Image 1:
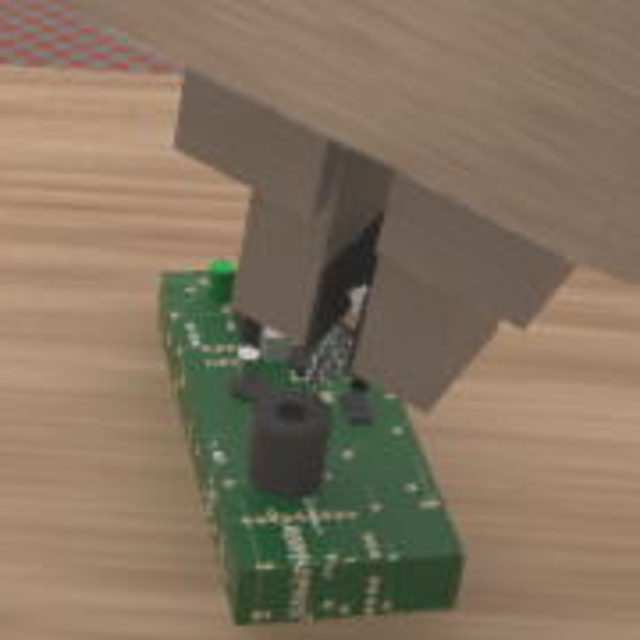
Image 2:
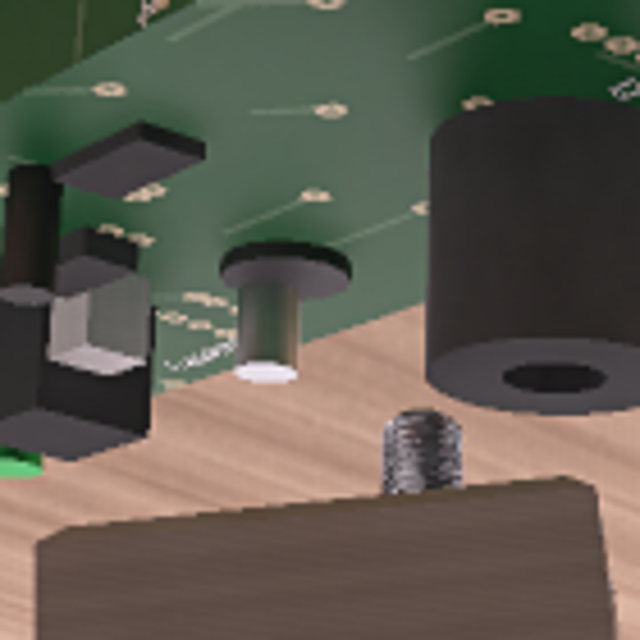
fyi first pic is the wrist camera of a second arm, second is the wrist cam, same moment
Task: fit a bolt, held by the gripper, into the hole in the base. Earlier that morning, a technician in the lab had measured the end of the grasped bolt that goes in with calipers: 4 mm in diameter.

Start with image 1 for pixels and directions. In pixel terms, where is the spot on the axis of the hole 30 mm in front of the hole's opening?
(309, 247)
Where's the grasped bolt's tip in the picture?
(318, 379)
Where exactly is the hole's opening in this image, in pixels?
(292, 411)
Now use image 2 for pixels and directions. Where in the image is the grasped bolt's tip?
(422, 432)
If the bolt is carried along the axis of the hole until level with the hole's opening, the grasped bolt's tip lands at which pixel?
(423, 374)
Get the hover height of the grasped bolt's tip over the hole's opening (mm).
3 mm
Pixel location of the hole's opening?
(554, 378)
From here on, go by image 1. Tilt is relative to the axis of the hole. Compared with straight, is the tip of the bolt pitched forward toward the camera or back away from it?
The tip is pitched back away from the camera.
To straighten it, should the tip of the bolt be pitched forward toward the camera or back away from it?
The tip should be pitched forward toward the camera.
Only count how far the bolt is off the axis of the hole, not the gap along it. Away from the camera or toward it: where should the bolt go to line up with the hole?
Toward it
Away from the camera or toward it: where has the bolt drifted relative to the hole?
Away from it
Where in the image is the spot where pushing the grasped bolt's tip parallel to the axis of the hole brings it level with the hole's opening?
(316, 394)
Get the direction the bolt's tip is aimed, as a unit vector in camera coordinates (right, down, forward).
[-0.38, 0.53, 0.76]
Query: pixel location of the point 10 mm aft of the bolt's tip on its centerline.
(342, 340)
